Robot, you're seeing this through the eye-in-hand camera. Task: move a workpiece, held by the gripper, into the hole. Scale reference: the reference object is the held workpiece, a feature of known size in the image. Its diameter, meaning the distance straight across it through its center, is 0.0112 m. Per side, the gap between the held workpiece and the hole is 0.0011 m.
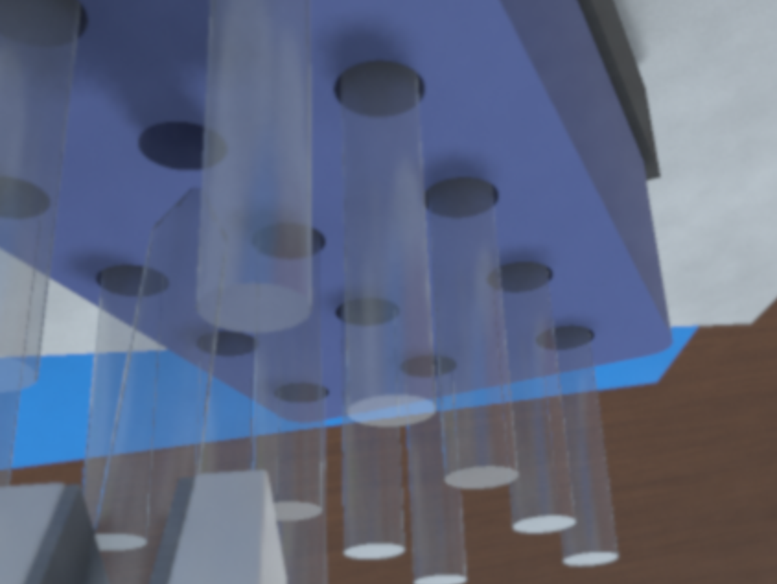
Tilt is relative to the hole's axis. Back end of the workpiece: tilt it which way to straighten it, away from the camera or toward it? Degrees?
Away from the camera, 14.7°
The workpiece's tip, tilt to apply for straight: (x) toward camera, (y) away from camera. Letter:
x
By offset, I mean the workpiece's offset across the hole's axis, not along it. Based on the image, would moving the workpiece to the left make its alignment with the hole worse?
No
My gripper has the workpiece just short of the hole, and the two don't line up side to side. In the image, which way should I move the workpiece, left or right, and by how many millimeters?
Left, 2 mm
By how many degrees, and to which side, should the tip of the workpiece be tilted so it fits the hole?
4.1° to the left
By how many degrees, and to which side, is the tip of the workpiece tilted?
4.1° to the right
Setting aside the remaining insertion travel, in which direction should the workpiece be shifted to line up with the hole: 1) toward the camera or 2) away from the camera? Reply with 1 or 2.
1
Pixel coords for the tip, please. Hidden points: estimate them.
(196, 194)
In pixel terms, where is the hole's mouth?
(182, 146)
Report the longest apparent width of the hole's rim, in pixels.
90 px
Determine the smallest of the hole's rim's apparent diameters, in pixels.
49 px
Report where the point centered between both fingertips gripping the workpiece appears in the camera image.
(145, 536)
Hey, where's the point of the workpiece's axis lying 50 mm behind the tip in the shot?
(153, 469)
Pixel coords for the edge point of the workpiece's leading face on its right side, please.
(205, 195)
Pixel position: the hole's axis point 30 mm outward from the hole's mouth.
(172, 322)
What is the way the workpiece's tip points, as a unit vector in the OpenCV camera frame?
[-0.06, -0.75, 0.66]
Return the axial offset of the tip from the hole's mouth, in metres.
0.007 m
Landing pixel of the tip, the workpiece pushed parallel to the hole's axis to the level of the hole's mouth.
(198, 158)
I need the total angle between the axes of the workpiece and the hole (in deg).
15.3°
